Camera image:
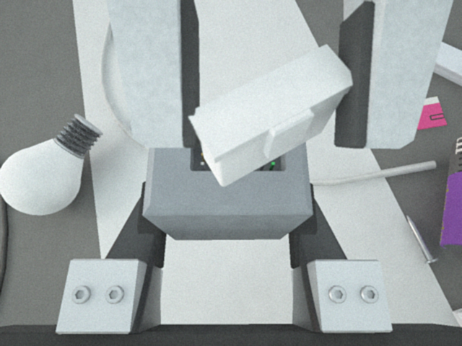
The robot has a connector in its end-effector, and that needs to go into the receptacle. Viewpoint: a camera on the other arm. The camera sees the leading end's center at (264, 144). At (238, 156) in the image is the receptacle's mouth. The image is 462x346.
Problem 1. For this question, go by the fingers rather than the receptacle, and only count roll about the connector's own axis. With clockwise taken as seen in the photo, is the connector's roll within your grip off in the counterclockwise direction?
Yes
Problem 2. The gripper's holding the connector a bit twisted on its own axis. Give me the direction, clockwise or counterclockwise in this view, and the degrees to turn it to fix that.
Clockwise, 30°
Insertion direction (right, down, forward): [-0.03, 0.33, 0.94]
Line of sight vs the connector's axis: 26 degrees
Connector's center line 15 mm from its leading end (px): (274, 99)
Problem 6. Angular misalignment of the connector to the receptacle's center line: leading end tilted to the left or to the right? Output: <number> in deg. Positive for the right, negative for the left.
1
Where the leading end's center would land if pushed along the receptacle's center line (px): (257, 169)
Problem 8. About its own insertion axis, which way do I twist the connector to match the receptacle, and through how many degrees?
Clockwise, through 30 degrees.
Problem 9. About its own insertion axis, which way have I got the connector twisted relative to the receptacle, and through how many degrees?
Counterclockwise, through 30 degrees.
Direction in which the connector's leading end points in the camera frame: [-0.01, 0.33, 0.94]
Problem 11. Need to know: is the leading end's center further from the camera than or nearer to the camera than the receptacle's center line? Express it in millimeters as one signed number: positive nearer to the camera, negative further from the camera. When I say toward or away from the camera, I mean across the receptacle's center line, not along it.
3
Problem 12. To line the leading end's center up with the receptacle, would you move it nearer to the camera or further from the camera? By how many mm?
Further, 3 mm
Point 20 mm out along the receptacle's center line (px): (242, 112)
